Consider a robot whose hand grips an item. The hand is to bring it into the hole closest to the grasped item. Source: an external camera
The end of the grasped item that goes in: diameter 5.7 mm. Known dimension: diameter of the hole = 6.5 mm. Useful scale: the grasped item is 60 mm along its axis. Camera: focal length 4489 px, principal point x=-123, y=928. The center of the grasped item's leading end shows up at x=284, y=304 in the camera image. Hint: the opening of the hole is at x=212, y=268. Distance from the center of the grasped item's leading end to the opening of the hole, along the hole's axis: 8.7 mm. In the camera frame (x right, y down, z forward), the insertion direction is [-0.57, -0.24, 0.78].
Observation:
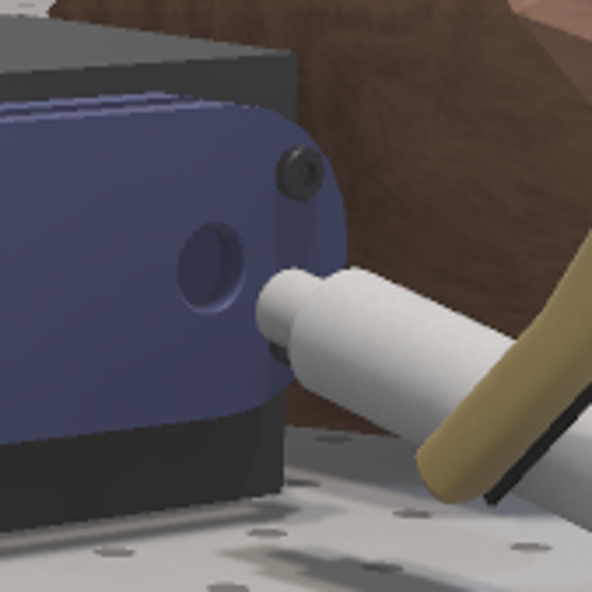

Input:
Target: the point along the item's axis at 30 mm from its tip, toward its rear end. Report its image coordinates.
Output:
x=554, y=436
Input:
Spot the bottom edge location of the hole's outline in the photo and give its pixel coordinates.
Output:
x=203, y=310
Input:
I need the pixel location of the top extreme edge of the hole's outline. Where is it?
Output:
x=221, y=225
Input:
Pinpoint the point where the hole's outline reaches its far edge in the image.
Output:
x=243, y=274
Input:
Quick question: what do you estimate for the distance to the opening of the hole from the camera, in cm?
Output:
34.6 cm
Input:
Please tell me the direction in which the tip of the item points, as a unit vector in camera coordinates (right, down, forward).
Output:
[-0.57, -0.41, 0.72]
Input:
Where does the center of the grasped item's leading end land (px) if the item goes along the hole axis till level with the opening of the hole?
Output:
x=210, y=289
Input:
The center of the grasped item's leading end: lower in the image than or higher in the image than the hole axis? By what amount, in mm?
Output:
Lower, 1.6 mm
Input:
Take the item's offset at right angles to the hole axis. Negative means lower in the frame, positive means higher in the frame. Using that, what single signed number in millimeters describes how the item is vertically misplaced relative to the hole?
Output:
-1.6 mm
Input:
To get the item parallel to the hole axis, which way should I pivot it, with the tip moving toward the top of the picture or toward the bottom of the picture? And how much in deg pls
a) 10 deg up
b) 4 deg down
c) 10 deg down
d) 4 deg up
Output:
c
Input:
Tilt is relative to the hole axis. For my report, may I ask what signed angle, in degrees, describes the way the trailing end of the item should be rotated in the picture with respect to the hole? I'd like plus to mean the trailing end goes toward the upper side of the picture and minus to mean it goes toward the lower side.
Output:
+10°
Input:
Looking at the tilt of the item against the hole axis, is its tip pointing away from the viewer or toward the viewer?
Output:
Toward
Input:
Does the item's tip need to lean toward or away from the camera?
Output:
It needs to lean away from the camera.
